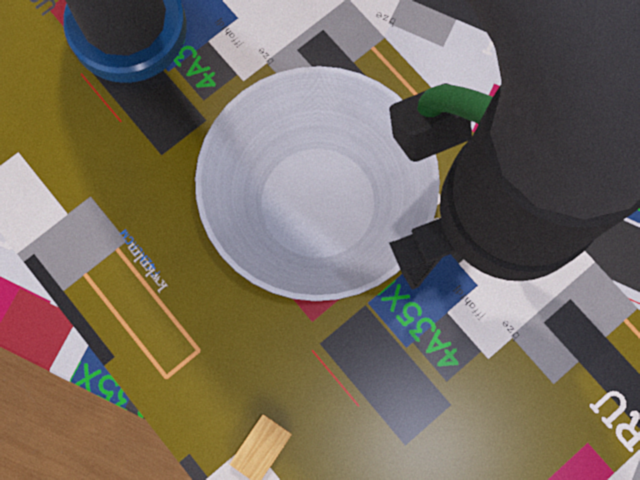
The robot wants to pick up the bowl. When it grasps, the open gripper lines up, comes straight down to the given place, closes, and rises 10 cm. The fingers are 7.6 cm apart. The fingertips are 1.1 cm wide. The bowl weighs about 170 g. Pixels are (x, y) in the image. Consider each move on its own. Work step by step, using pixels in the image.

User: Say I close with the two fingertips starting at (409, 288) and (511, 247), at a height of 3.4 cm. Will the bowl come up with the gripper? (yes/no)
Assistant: Way in: clear.
Between the pads: nothing. They close 0.7 cm to the side of it.
Answer: no

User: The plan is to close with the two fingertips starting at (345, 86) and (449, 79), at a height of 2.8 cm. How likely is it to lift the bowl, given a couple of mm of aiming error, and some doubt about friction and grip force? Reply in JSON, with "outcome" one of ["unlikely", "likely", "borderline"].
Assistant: Way in: a finger hits the bowl at (346, 70).
Answer: {"outcome": "unlikely"}
